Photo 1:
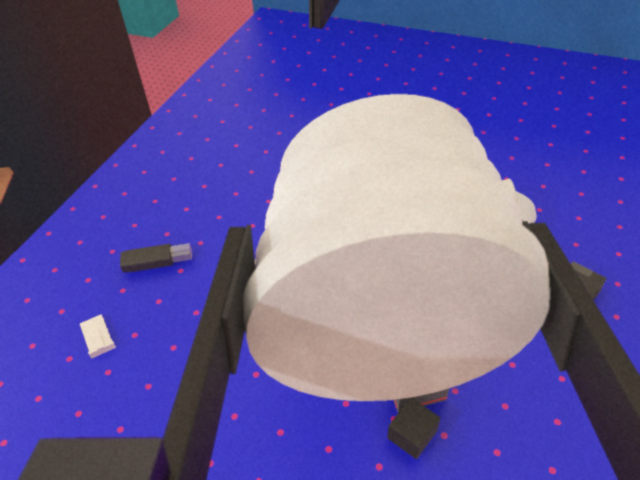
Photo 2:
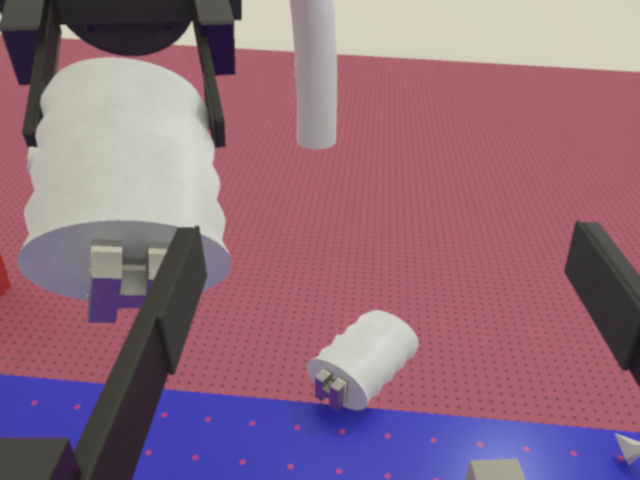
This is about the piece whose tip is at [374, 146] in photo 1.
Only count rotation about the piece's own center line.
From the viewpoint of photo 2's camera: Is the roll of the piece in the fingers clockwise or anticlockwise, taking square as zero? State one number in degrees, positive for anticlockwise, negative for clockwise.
-14
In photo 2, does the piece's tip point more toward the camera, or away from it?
toward
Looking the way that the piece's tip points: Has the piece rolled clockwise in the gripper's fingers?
no
